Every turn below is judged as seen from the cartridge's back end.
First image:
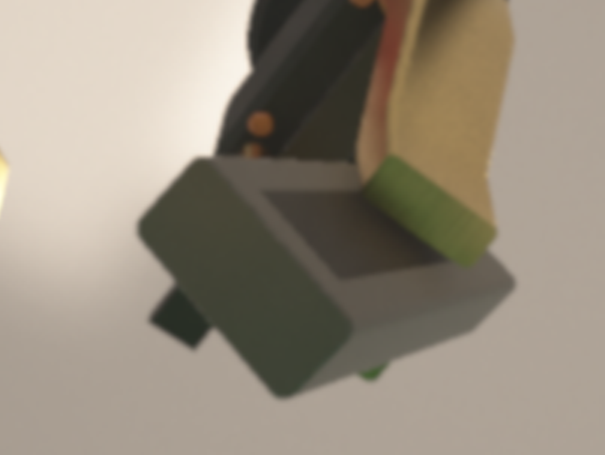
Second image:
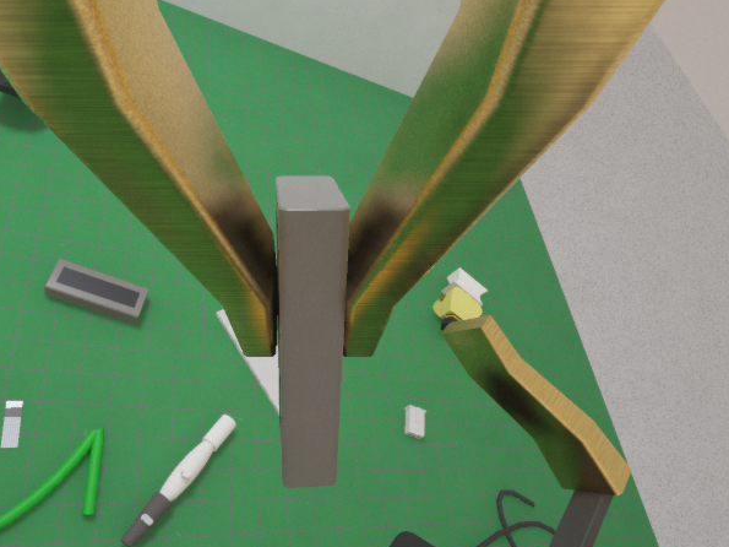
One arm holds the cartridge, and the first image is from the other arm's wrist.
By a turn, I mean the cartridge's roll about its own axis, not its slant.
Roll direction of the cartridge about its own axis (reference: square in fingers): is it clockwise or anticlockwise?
anticlockwise

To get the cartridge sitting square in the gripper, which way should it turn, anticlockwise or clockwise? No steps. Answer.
clockwise

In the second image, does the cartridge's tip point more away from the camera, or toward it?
away
